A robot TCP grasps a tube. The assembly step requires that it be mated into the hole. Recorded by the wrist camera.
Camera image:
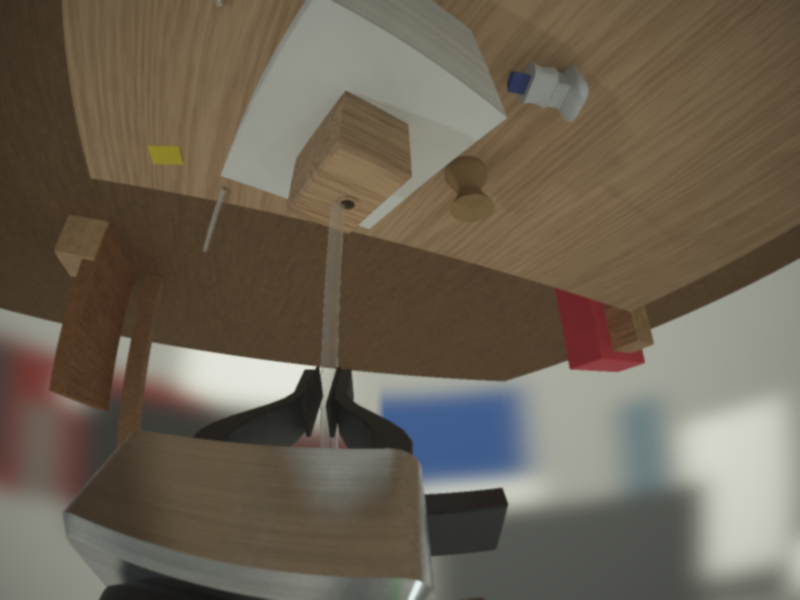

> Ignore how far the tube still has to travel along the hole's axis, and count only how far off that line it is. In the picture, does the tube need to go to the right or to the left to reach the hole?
It needs to go to the right.
